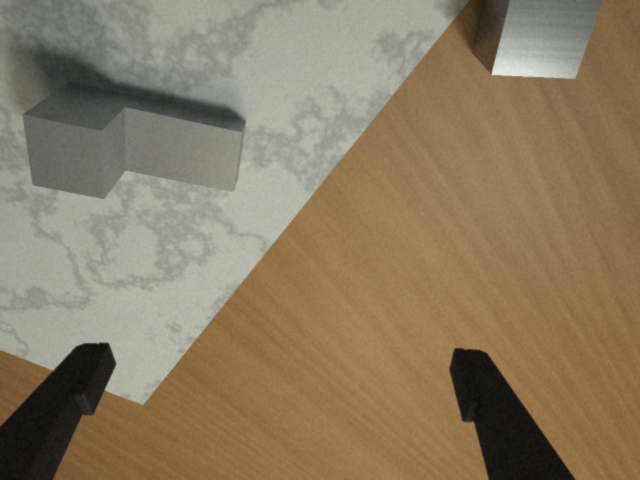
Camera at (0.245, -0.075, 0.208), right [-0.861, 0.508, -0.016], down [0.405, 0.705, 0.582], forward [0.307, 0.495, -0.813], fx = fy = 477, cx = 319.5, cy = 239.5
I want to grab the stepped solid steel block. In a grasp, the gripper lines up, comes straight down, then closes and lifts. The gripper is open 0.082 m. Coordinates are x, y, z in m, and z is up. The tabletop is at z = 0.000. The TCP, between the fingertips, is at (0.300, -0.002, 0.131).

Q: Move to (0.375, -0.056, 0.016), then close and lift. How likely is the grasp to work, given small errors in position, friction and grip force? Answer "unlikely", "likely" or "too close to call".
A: likely
